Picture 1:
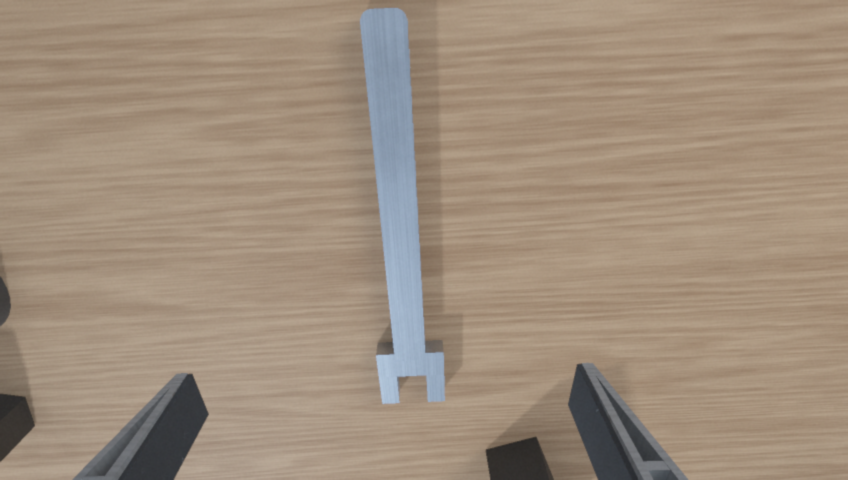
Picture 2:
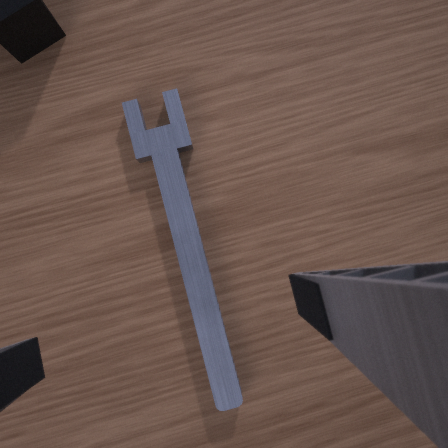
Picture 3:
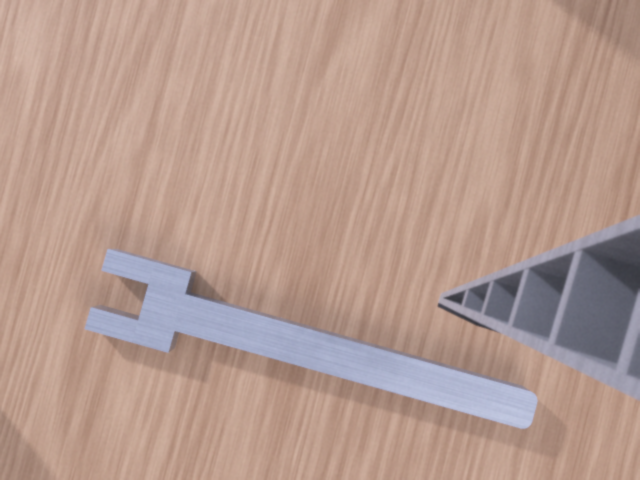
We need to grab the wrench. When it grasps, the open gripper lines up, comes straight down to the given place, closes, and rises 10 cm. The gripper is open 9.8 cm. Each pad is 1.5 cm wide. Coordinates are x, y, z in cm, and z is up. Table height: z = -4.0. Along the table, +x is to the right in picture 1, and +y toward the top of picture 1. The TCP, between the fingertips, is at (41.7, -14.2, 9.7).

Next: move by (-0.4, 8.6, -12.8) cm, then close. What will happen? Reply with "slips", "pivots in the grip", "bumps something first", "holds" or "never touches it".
pivots in the grip
